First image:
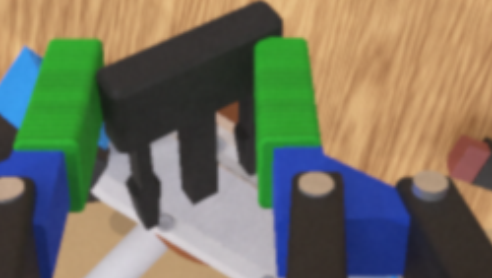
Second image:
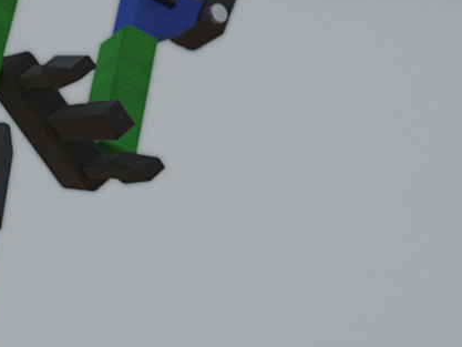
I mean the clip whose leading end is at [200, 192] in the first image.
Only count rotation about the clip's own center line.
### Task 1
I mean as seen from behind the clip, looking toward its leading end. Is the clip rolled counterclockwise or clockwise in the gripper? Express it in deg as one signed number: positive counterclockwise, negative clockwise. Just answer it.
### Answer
31.7

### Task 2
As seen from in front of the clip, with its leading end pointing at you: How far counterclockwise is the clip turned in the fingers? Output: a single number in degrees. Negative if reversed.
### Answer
-31.7

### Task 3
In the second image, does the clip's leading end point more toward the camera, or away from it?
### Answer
toward

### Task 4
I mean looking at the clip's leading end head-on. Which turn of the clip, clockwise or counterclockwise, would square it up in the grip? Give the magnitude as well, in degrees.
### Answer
31.7 degrees counterclockwise

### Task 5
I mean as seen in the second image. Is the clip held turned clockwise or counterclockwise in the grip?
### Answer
clockwise
